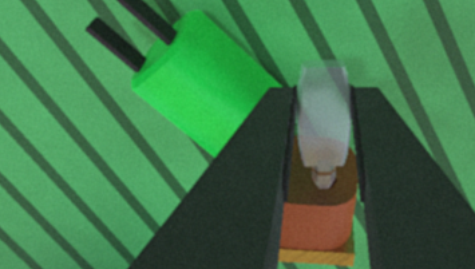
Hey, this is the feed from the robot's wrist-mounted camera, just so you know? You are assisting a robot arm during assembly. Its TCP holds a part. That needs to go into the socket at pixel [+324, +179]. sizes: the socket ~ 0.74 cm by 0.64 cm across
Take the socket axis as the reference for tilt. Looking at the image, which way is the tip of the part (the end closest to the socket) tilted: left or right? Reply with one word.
right

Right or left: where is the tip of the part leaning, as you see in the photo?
right

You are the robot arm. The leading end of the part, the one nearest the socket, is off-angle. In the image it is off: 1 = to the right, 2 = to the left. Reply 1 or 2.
1

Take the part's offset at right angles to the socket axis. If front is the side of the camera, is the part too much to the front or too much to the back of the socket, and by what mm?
Too much to the front, 4 mm.

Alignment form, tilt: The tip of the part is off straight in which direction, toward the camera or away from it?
The tip is off straight by 8° toward the camera.
